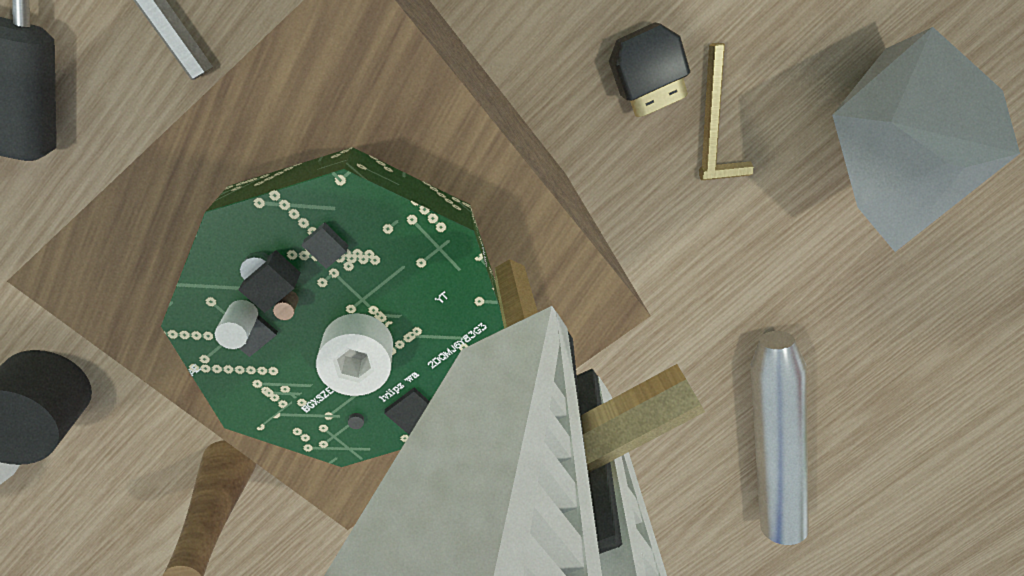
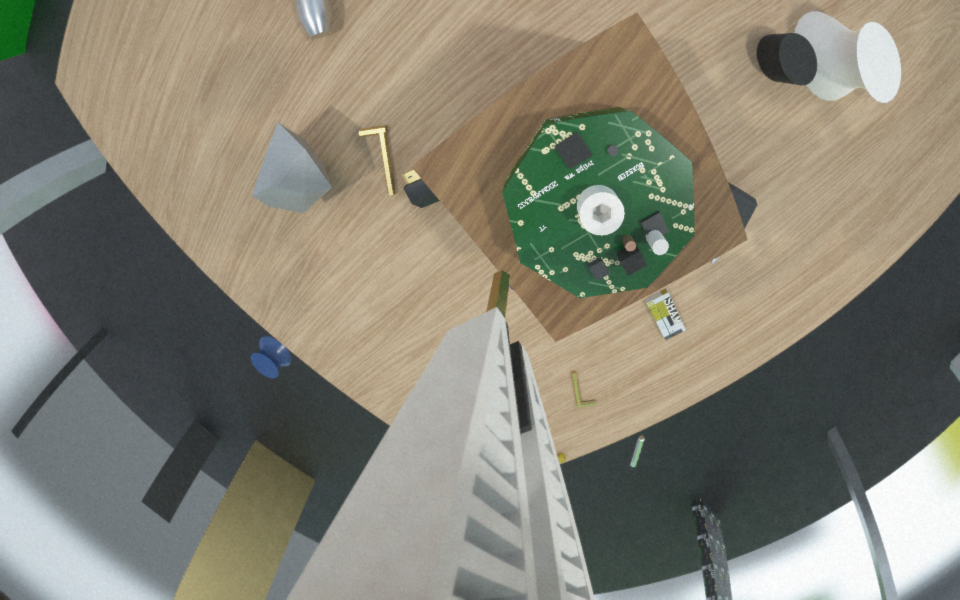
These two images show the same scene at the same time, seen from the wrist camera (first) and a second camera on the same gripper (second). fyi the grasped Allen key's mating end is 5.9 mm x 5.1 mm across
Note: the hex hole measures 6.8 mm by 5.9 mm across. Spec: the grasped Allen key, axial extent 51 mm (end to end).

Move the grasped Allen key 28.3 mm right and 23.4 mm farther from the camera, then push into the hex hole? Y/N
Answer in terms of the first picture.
No. That move goes the wrong way. Twist the grasped Allen key 7° counterclockwise, as seen from its rear end. Move the grasped Allen key 28.3 mm left and 23.4 mm farther from the camera. Then push it straight in.
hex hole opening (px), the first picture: (353, 365)
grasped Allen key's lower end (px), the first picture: (509, 273)
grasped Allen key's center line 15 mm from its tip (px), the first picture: (519, 314)
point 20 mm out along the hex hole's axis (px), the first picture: (341, 430)
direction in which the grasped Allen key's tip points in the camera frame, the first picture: [-0.11, -0.45, 0.89]
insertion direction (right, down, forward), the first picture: [-0.11, -0.45, 0.89]
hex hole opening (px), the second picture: (602, 214)
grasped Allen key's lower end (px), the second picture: (501, 277)
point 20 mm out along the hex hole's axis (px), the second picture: (614, 241)
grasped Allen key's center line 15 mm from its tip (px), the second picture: (497, 304)
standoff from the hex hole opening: 6.7 mm
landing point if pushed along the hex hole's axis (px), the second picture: (503, 267)
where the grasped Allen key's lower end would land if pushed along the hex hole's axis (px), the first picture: (505, 258)
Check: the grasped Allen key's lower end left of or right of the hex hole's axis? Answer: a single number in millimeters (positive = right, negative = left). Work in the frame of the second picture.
-33.2
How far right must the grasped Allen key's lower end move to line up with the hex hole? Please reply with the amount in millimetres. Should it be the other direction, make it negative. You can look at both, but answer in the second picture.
33.2
